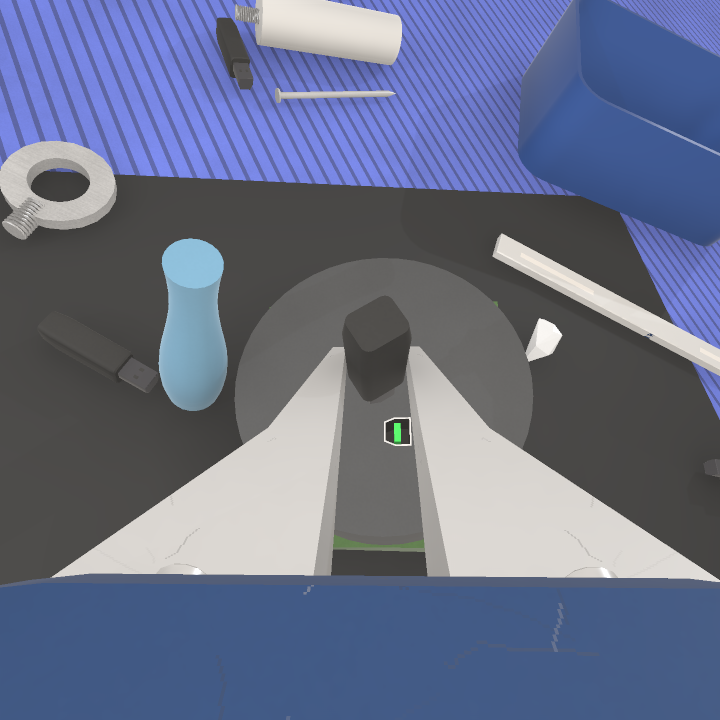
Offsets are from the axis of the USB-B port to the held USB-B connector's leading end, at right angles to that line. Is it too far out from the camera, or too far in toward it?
Too far out from the camera, 5 mm.

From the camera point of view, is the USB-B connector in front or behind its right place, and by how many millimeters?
Behind, 5 mm

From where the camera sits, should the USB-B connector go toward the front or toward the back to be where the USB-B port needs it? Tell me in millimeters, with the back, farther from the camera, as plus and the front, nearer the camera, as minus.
-5 mm

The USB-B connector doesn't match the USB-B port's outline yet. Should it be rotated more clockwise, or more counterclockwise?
It should be rotated more clockwise.

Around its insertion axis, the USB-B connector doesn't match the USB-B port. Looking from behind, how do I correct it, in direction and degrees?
Clockwise by 32°

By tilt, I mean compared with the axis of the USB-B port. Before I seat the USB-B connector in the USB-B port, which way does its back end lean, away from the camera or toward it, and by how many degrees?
Toward the camera, by 4 degrees.

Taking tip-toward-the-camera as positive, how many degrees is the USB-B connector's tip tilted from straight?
-4 degrees

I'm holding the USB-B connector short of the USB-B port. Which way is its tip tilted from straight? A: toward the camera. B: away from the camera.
B

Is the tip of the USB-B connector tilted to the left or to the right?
The tip is tilted to the left.

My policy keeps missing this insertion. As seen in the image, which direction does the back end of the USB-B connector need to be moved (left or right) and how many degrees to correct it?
Left, 2 degrees

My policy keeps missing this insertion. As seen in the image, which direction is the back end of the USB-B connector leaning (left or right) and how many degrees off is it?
Right, 2 degrees

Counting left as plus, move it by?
-6 mm
